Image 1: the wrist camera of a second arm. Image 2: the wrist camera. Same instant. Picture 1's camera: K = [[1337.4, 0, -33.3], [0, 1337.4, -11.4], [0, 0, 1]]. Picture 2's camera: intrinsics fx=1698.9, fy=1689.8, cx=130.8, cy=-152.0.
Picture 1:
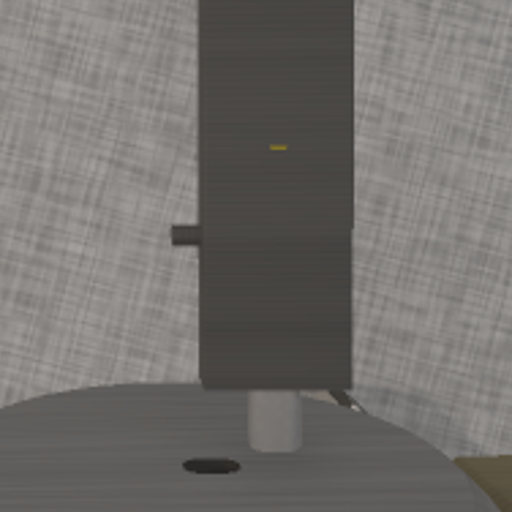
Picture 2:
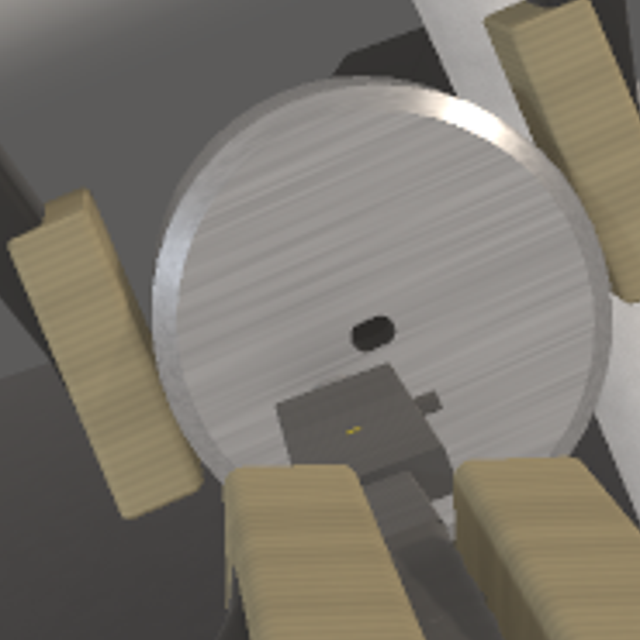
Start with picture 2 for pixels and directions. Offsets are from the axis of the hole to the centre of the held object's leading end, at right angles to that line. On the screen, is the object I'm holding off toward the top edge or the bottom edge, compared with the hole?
bottom
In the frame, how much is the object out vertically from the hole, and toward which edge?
5.4 mm, toward the bottom edge
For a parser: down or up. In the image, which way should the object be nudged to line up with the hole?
up
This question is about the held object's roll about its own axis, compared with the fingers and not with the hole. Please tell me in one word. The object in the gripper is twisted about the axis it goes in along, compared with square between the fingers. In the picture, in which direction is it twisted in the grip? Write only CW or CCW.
CCW
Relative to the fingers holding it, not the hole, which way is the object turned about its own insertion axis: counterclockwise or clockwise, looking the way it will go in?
Counterclockwise
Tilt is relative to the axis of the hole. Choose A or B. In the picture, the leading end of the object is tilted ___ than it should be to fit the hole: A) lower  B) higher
A
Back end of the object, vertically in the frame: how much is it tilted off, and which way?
2°, up
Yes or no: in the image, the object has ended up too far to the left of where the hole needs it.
Yes
